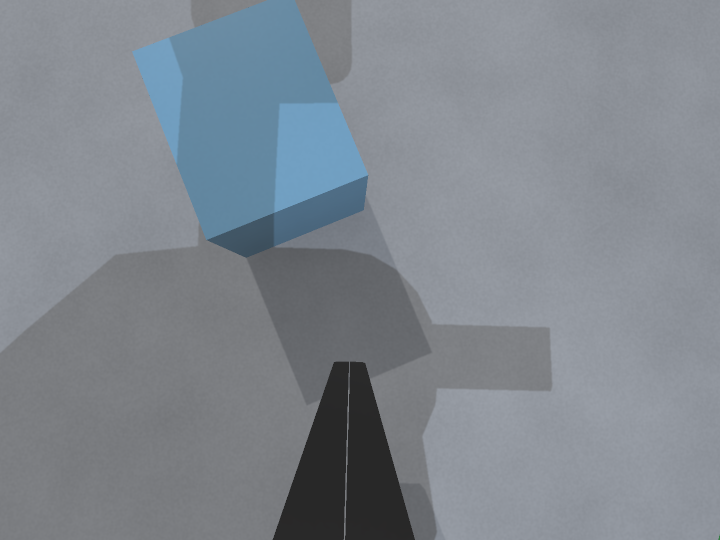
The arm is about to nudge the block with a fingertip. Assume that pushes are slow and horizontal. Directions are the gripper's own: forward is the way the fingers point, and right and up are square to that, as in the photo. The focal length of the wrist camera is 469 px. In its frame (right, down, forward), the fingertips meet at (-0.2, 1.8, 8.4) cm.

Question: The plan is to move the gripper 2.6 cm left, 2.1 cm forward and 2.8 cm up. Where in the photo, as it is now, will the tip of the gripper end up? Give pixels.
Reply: (215, 173)

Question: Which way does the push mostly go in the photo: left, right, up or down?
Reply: up

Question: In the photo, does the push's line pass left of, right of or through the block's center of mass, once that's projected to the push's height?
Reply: Left of it

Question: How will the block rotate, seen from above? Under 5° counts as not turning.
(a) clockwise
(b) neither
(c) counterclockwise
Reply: a

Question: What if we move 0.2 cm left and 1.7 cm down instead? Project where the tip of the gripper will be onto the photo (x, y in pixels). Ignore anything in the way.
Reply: (339, 430)

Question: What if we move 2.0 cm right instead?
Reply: (460, 373)
